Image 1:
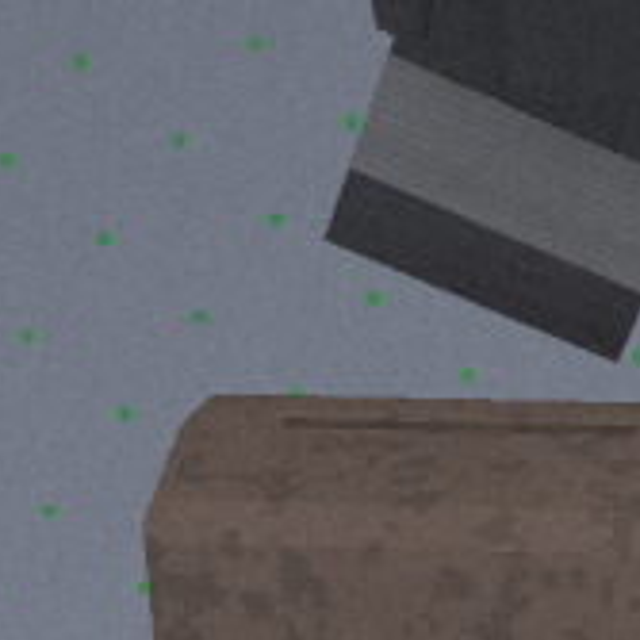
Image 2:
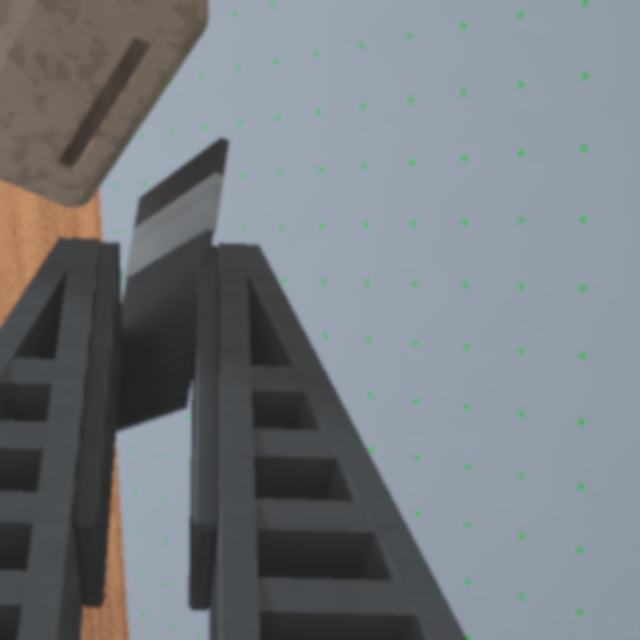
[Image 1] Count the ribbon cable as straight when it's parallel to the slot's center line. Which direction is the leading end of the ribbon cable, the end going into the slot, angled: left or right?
left
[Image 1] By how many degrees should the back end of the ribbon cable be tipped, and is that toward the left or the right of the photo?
21°, toward the left.
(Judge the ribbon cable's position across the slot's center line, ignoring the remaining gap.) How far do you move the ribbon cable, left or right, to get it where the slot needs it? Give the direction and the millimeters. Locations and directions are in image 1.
0.7 mm left
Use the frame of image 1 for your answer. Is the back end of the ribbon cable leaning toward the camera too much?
No
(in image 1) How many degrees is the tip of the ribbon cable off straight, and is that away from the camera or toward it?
3°, toward the camera
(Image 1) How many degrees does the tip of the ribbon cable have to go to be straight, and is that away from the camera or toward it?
3°, away from the camera
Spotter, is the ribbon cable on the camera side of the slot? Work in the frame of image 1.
No
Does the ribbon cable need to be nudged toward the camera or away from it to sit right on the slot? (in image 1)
Toward it
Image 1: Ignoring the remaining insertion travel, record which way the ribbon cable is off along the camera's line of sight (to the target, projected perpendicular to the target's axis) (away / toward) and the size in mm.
Away, 9.7 mm
